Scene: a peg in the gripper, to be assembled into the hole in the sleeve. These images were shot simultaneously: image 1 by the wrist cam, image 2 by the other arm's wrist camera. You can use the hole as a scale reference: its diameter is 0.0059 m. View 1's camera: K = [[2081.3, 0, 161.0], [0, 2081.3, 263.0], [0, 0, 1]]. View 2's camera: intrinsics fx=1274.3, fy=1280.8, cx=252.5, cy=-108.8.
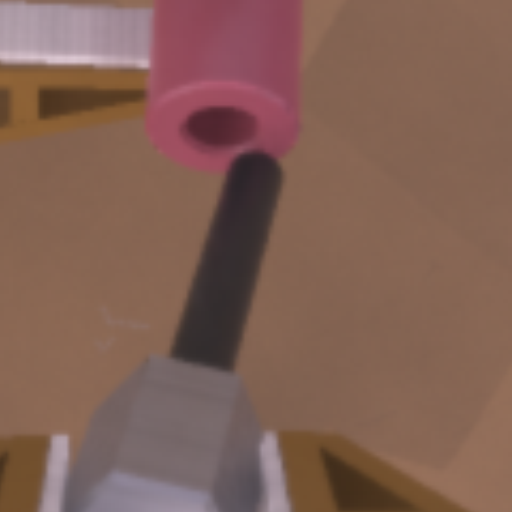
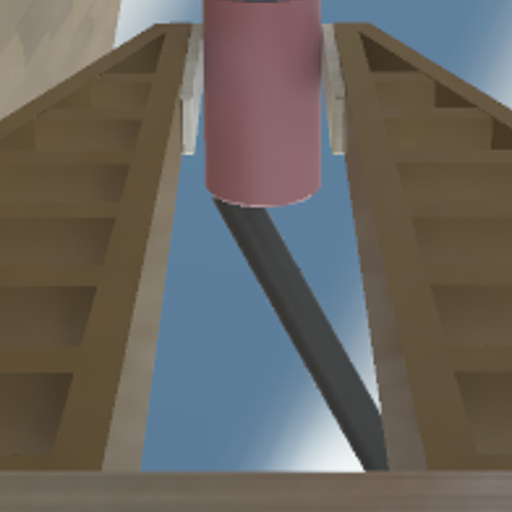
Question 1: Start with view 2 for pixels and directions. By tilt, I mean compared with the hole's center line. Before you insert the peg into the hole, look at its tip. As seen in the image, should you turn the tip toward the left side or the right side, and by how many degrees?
The right side, 29 degrees
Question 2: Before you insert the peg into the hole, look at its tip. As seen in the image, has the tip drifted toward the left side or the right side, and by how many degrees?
The left side, 29 degrees
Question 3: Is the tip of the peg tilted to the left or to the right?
The tip is tilted to the left.
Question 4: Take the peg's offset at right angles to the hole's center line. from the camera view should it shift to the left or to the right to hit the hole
to the right
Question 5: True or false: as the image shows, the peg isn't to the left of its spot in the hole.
False
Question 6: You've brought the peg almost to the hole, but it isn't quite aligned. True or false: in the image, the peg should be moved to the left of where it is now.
False
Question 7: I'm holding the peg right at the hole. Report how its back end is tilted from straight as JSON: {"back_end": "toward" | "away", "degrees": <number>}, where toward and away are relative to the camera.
{"back_end": "toward", "degrees": 11}
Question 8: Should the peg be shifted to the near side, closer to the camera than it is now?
Yes
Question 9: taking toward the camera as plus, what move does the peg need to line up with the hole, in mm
+3.2 mm
